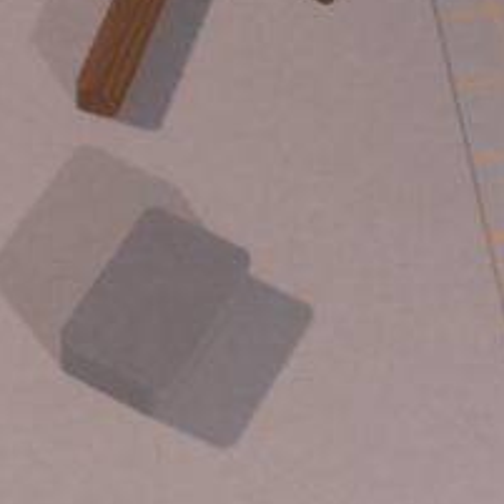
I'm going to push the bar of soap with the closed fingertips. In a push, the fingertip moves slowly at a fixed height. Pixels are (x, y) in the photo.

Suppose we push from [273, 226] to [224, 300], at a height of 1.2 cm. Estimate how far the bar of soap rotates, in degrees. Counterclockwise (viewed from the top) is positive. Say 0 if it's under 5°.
-19
